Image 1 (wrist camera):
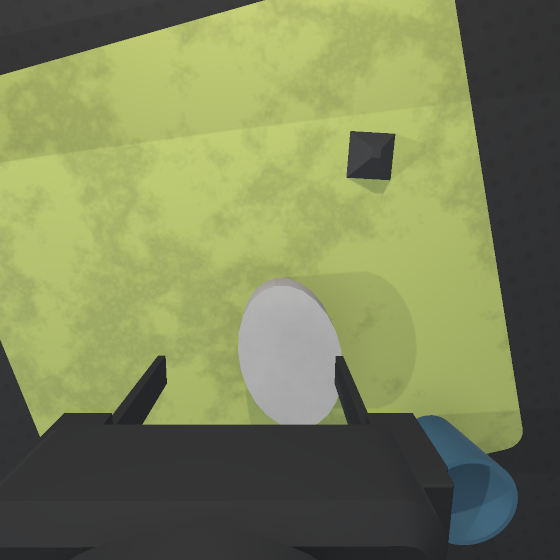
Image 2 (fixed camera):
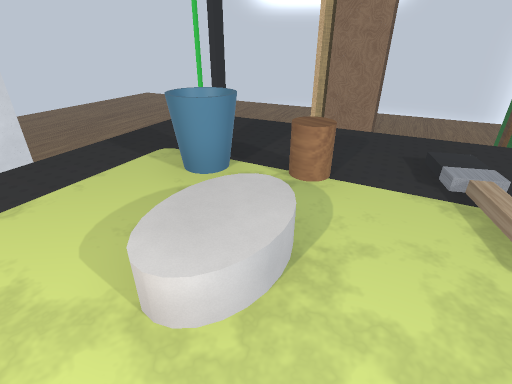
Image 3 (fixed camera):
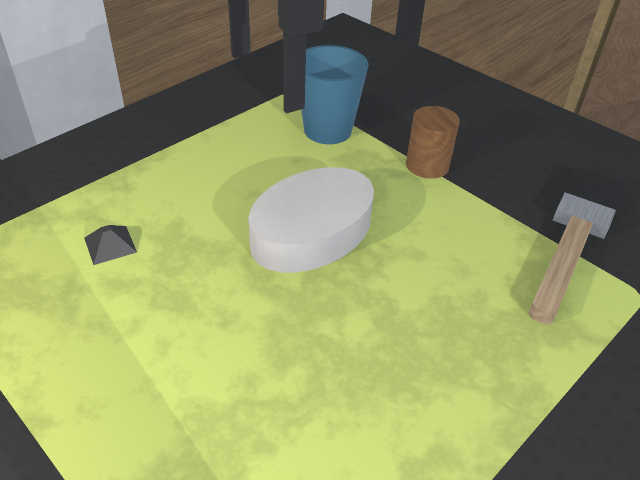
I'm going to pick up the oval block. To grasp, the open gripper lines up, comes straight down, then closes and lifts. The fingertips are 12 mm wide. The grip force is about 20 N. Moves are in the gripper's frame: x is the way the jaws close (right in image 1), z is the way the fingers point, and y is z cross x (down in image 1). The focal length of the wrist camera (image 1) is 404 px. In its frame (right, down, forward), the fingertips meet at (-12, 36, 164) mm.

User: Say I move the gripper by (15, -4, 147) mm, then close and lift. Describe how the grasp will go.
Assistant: It slips out as the fingers close.

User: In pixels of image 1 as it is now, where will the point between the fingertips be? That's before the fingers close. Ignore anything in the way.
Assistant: (282, 285)

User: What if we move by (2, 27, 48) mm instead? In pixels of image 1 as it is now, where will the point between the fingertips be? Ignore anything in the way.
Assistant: (260, 380)

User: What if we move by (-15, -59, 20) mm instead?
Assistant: (216, 219)

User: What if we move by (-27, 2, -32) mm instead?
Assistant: (161, 413)

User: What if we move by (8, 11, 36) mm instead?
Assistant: (272, 360)

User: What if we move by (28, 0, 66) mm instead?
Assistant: (308, 322)

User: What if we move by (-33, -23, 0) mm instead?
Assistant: (166, 314)

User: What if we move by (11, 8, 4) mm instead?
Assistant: (277, 383)
